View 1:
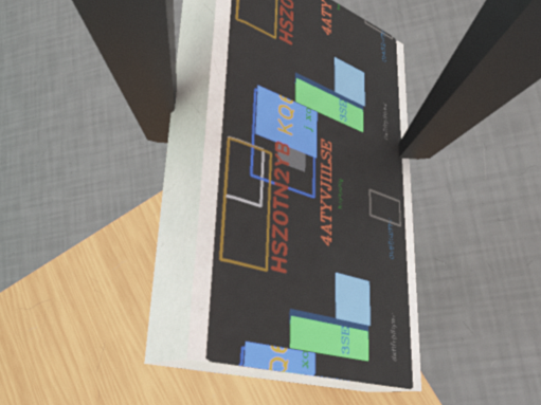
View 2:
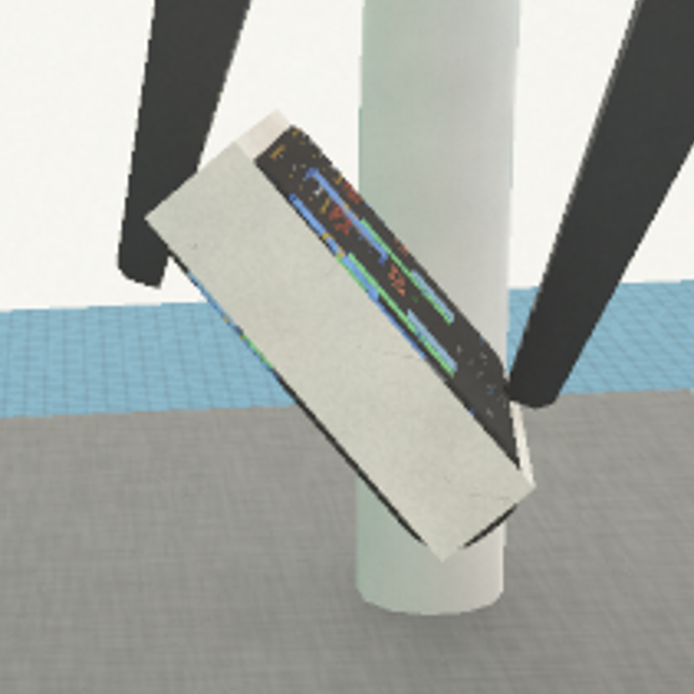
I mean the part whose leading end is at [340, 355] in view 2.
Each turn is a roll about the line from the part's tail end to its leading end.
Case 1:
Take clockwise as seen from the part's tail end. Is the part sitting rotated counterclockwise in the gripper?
yes
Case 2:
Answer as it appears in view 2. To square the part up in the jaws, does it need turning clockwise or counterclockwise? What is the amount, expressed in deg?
32° counterclockwise
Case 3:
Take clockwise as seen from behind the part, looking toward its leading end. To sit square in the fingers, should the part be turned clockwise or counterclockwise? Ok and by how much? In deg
32° clockwise
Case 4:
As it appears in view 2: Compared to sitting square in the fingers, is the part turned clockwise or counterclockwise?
clockwise
